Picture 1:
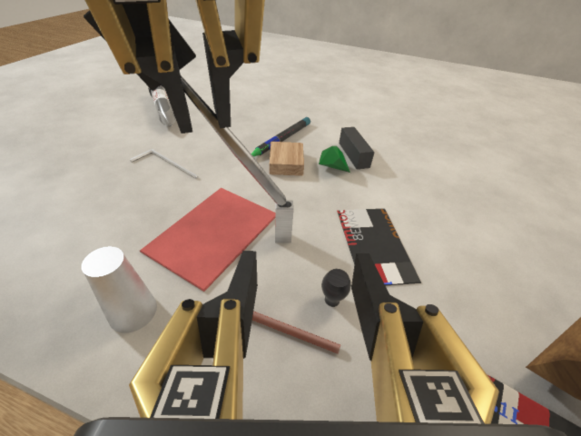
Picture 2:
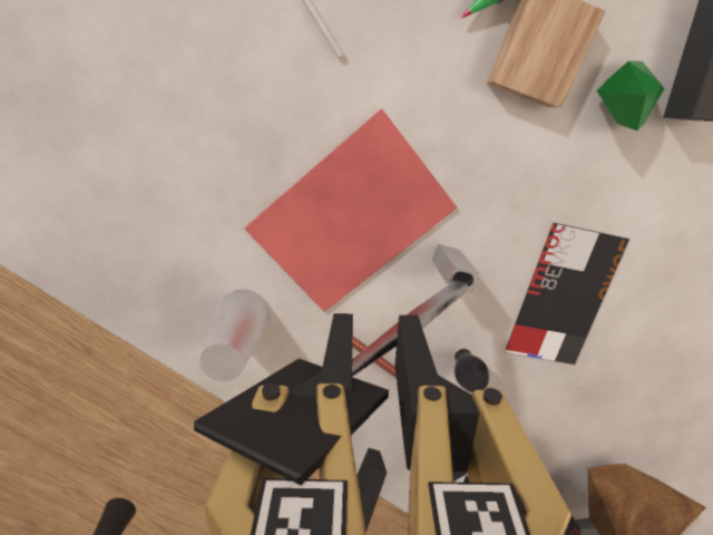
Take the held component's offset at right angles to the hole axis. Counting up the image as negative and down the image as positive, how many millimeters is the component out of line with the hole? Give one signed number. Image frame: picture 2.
+1.9 mm
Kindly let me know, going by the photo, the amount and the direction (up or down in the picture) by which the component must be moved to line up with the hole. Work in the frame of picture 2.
Up, 1.9 mm
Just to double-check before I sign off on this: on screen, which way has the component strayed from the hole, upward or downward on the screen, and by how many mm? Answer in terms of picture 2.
Downward, 1.9 mm
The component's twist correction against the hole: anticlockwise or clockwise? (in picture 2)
The twist correction is clockwise.
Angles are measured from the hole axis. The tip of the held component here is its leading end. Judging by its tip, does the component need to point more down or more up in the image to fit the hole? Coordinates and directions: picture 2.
up
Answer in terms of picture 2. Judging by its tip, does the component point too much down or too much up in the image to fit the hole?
down
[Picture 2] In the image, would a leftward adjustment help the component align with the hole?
No
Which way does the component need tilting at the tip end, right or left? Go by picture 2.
Left
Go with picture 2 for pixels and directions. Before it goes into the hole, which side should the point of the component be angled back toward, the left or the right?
It should be angled back toward the left.
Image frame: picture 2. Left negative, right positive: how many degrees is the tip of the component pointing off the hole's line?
32°
